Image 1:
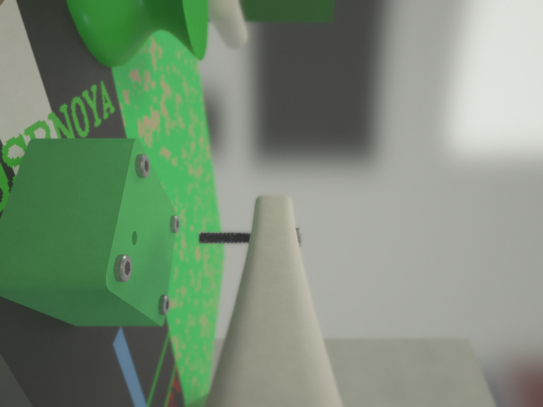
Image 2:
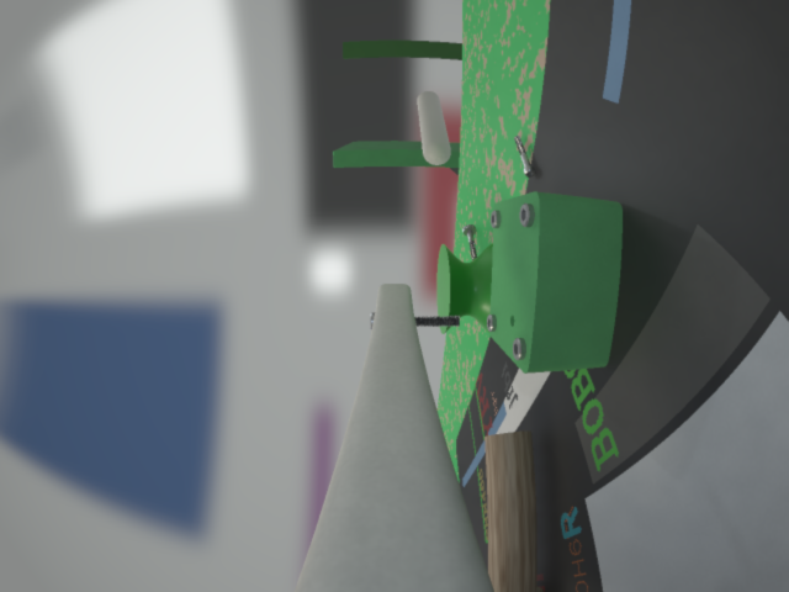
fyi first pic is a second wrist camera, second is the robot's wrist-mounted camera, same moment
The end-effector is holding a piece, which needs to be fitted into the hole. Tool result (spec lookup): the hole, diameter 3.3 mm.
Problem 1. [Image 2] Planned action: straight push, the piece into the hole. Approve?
Yes. It's lined up and straight, so push it straight in.
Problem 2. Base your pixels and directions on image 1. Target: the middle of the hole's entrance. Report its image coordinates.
[134, 238]
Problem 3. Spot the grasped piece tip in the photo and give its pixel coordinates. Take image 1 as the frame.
[199, 237]
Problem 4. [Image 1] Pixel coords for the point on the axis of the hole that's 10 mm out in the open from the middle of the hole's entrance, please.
[177, 238]
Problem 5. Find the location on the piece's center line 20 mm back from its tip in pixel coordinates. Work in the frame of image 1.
[284, 237]
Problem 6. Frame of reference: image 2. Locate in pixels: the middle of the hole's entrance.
[512, 320]
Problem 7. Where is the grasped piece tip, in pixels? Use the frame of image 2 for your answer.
[459, 321]
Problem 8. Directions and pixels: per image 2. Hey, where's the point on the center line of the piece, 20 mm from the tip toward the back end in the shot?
[384, 321]
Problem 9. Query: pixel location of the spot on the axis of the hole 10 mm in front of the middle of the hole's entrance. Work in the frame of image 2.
[478, 321]
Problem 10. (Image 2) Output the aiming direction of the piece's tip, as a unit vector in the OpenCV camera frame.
[1.00, 0.00, 0.00]
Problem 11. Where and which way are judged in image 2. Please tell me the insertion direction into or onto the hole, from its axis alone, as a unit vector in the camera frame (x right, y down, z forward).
[1.00, 0.00, 0.00]
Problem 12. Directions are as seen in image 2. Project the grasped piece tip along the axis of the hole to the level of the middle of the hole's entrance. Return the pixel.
[512, 320]
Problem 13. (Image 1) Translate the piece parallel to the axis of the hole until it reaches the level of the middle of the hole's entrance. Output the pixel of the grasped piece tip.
[134, 237]
